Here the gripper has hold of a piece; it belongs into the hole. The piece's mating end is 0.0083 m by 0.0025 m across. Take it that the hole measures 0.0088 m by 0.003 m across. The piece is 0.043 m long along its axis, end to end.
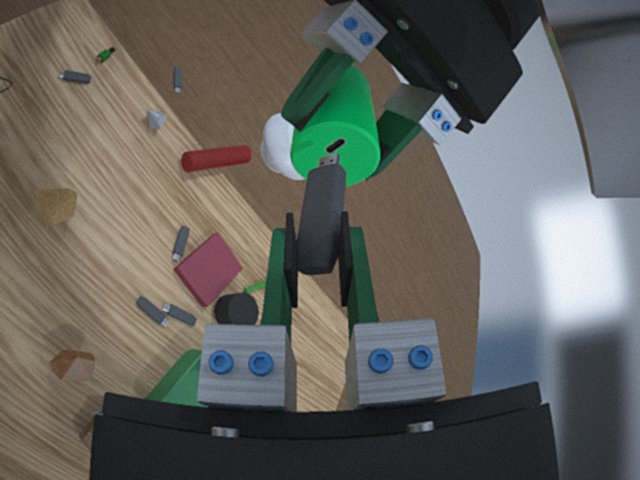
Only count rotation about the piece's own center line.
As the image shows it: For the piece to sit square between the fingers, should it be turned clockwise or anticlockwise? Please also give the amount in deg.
clockwise, 28.0°

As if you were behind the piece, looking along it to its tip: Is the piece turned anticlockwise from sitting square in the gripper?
yes
